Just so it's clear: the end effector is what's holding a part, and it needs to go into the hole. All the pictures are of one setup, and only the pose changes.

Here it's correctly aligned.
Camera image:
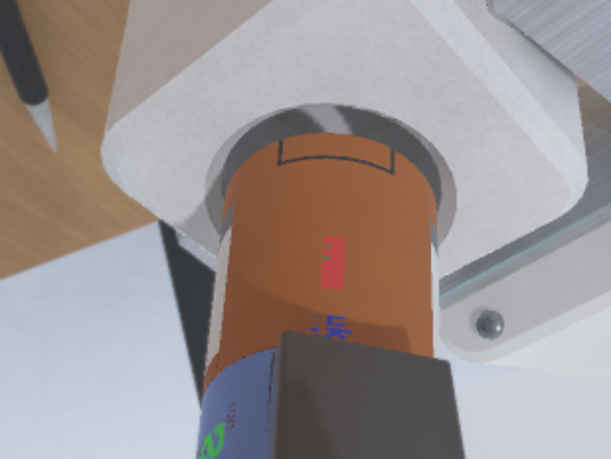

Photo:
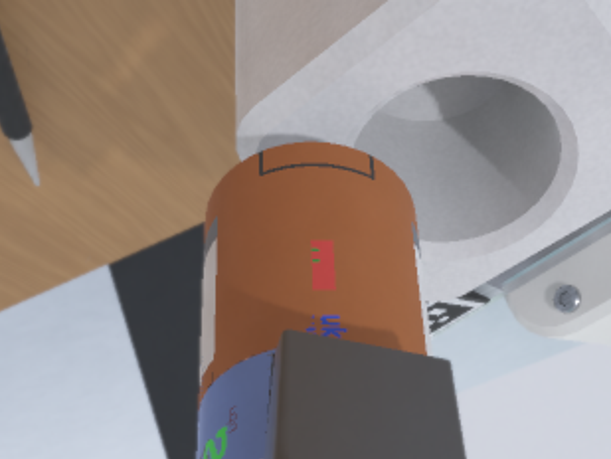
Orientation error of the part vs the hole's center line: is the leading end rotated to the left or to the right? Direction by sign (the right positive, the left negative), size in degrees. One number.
1
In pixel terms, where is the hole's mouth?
(456, 176)
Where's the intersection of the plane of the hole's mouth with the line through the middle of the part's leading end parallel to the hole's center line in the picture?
(309, 187)
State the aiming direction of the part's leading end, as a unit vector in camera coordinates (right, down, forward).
[-0.06, -0.84, 0.54]

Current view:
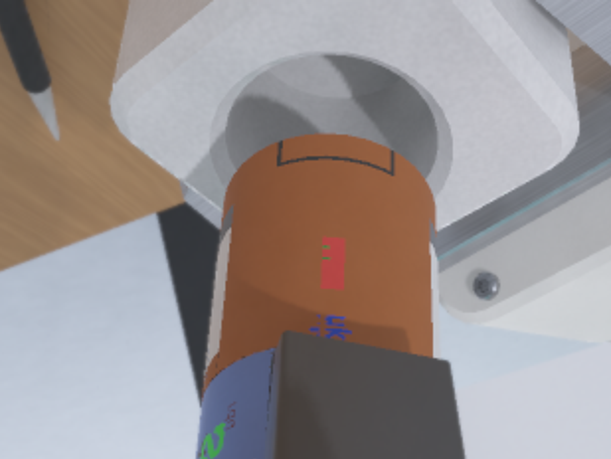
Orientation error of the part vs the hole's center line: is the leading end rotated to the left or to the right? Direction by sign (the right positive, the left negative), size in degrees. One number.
0
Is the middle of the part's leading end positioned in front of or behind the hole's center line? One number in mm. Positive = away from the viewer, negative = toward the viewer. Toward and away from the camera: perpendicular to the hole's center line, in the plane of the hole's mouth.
0
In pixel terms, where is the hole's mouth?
(331, 155)
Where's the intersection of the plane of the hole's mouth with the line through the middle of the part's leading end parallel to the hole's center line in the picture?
(332, 155)
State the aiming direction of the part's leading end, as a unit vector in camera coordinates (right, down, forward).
[0.01, -0.86, 0.51]

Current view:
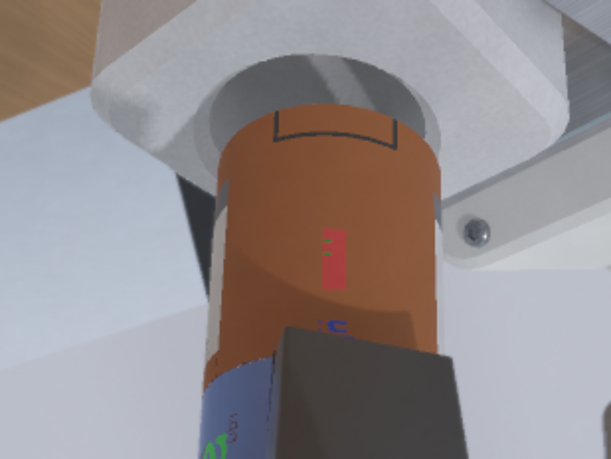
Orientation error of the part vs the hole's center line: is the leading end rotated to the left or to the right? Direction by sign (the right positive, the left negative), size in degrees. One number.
0
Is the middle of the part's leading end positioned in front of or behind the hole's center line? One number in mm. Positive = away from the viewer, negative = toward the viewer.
-6
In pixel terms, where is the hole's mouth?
(317, 144)
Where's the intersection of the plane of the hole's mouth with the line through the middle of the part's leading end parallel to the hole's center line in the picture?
(331, 111)
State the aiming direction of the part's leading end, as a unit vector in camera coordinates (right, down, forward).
[0.00, -0.93, 0.36]

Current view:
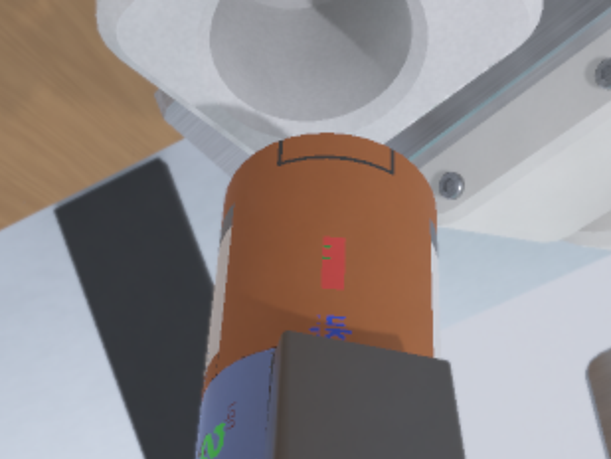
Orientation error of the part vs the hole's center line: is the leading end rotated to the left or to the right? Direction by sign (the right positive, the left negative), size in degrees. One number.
8
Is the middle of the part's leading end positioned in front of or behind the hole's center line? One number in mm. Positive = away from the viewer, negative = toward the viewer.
2
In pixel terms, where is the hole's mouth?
(313, 50)
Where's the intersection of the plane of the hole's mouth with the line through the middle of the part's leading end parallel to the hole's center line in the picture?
(308, 63)
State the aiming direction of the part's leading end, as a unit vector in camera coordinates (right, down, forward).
[0.01, -0.86, 0.51]

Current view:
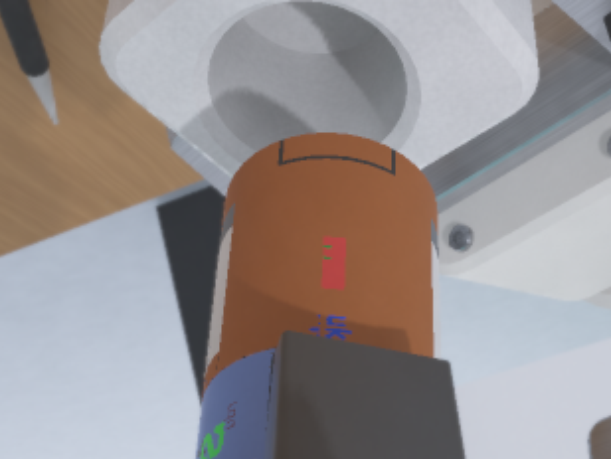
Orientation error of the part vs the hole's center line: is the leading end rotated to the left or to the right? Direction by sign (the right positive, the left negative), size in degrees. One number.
0
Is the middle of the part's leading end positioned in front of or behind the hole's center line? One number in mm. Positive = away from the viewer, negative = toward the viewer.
-3
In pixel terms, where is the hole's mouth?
(307, 99)
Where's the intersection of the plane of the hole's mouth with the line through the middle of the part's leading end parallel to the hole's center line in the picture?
(336, 83)
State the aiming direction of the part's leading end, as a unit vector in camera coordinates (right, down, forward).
[0.01, -0.86, 0.51]

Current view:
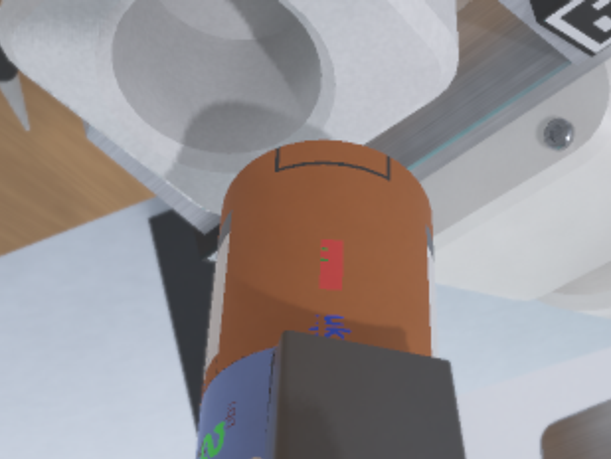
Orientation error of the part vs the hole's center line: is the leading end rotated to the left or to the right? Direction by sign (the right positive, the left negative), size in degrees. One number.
0
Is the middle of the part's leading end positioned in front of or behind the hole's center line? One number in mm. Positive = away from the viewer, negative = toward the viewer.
2
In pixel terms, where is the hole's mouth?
(216, 82)
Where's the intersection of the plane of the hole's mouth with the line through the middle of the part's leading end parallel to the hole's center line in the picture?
(331, 110)
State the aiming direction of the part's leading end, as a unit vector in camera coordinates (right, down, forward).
[0.00, -0.84, 0.54]

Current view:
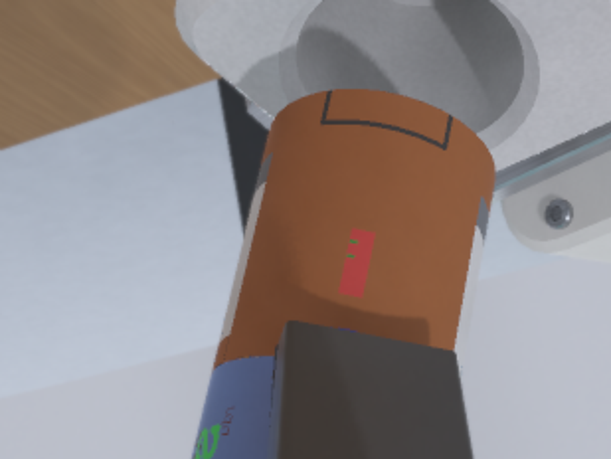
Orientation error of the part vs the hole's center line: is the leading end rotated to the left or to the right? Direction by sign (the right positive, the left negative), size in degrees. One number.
5
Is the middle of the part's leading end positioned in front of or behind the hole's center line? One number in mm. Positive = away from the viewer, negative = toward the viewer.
-1
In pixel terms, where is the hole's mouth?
(408, 80)
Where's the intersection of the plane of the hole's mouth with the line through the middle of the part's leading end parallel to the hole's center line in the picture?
(391, 72)
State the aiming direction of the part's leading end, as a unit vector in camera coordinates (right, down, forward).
[0.18, -0.95, 0.25]
